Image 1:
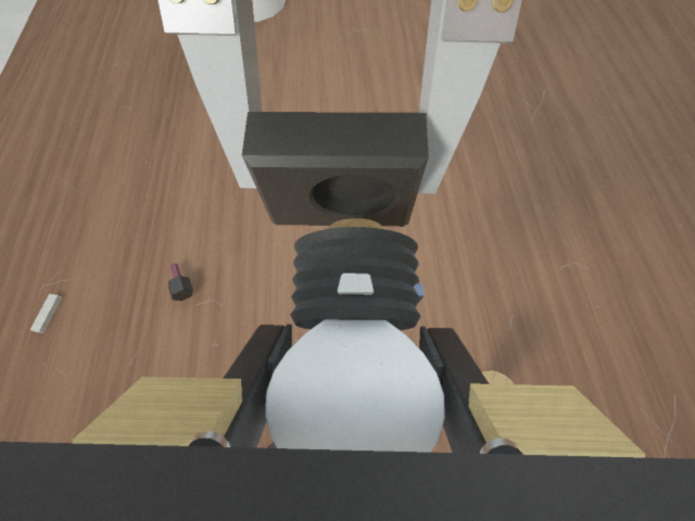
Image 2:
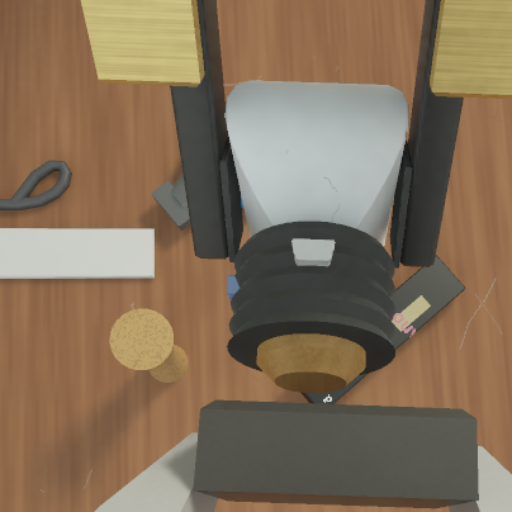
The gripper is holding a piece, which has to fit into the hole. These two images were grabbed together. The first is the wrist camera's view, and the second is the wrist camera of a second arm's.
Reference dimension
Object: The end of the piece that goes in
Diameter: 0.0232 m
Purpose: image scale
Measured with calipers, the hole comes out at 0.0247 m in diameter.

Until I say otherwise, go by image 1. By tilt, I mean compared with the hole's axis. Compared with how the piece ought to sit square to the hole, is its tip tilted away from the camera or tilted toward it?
Toward it

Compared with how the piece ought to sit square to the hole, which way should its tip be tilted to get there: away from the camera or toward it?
Away from the camera

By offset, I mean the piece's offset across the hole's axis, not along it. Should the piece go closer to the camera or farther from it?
Closer

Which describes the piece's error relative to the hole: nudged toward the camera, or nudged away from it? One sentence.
It's nudged away from the camera.

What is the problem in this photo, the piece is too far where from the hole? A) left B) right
B

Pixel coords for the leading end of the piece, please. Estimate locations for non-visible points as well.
(355, 228)

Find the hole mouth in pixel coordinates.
(354, 199)

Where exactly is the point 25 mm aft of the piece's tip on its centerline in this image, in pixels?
(355, 312)

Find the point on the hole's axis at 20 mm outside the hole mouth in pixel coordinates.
(352, 262)

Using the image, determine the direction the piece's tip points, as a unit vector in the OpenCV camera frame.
[0.01, -0.96, 0.29]

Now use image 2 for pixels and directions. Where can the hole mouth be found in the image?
(312, 419)

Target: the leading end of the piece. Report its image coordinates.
(310, 383)

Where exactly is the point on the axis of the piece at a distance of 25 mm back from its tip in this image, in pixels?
(314, 276)

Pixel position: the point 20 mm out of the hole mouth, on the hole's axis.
(315, 326)

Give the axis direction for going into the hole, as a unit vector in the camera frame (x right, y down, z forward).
[-0.03, 0.97, -0.24]

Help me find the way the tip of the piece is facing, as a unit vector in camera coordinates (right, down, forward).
[-0.03, 0.95, -0.30]

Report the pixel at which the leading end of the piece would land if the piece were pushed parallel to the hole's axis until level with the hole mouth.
(308, 422)

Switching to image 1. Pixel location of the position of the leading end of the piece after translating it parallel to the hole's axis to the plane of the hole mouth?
(356, 203)

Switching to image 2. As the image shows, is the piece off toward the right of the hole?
No

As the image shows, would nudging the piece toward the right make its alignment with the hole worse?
No
